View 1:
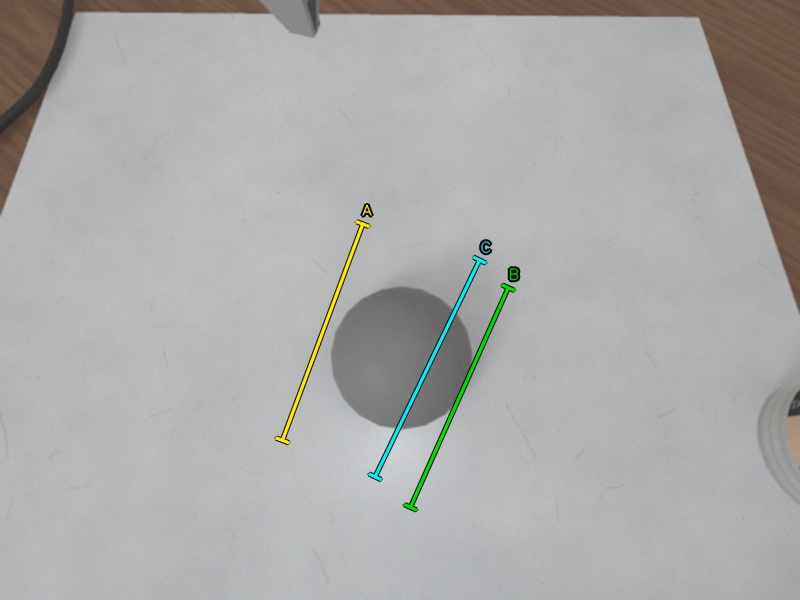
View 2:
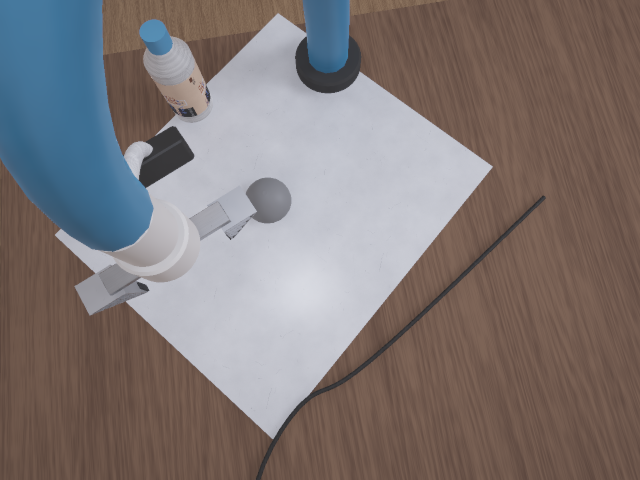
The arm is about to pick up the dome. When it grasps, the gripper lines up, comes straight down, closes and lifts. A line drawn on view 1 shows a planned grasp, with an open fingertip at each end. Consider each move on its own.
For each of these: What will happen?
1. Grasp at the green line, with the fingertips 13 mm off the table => A finger catches its edge, and pushes it aside.
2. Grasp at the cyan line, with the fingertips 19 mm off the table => It slips out of the fingers as they lift.
